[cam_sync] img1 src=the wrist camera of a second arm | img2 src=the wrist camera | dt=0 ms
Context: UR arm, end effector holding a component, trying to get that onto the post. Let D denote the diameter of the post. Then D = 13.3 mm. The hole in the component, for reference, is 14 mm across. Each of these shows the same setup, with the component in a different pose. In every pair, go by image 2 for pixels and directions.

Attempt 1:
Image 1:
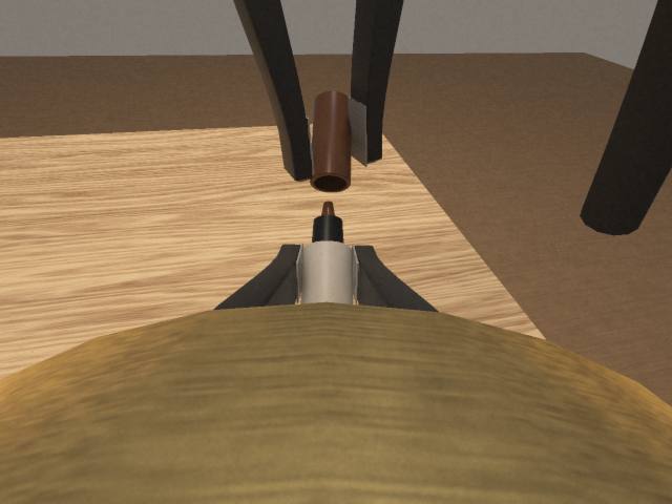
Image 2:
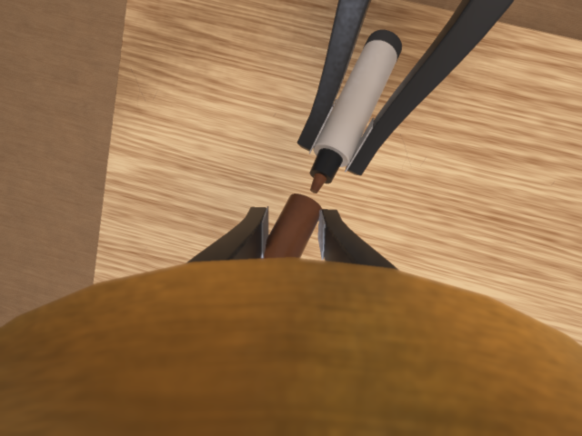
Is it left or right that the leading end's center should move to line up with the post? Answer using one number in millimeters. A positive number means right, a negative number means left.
0.6
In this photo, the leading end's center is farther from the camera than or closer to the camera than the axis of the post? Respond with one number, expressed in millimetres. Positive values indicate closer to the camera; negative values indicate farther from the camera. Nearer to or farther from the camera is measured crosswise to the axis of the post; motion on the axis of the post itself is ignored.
2.4
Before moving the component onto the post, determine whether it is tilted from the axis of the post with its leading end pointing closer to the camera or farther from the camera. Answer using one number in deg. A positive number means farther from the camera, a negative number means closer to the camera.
4

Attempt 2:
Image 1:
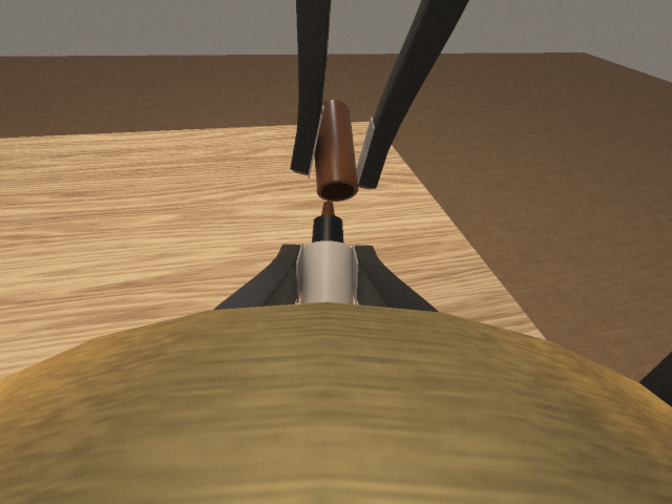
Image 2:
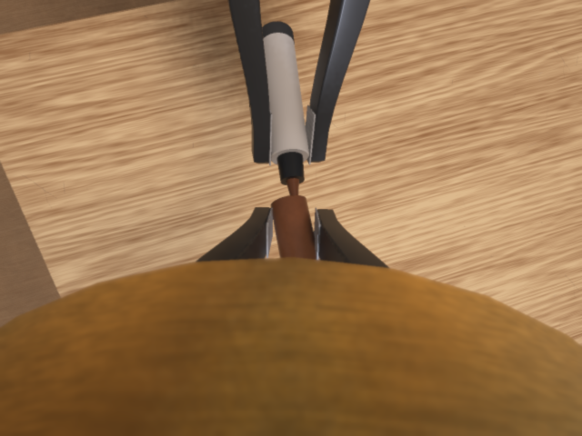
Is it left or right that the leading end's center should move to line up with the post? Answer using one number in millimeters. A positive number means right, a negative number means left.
3.1
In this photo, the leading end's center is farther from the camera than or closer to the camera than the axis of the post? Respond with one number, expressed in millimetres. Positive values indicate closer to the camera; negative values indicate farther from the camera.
4.1
